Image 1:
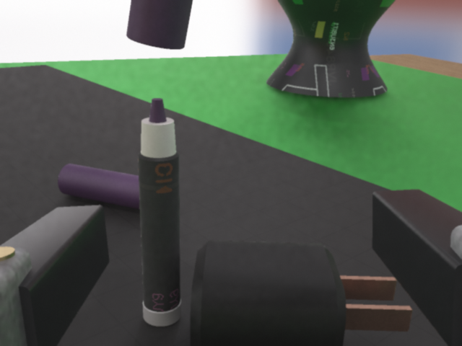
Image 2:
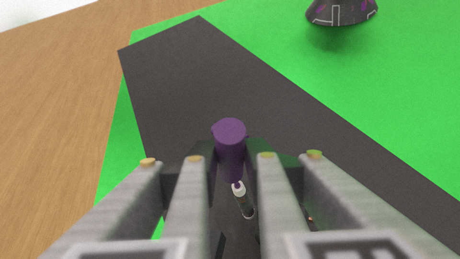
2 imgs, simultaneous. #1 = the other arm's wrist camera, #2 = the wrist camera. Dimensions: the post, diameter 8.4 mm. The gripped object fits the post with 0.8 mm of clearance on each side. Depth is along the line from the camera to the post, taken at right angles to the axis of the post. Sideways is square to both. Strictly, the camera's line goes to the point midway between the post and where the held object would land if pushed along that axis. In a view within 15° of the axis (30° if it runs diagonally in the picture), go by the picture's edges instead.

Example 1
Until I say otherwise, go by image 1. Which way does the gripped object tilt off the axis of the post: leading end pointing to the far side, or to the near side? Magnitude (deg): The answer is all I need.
Far side, 4°
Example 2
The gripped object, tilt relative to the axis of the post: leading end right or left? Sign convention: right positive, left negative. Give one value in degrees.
-10
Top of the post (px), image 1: [157, 99]
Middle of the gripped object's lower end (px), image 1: [155, 42]
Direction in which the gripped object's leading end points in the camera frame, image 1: [-0.22, 0.90, 0.37]
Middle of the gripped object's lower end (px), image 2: [231, 172]
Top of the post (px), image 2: [235, 182]
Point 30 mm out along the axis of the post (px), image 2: [225, 156]
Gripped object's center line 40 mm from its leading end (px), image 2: [229, 132]
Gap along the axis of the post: 12.9 mm
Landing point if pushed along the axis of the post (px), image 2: [235, 182]
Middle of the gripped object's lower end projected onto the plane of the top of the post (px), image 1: [156, 99]
